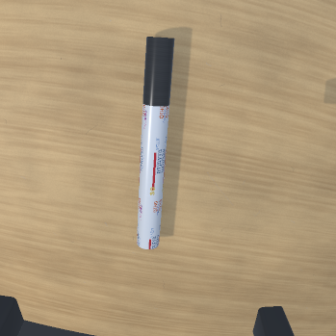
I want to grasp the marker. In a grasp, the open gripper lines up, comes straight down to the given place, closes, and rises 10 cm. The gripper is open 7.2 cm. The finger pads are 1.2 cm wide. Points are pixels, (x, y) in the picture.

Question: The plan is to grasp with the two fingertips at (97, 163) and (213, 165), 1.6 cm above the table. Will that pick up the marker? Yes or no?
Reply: No
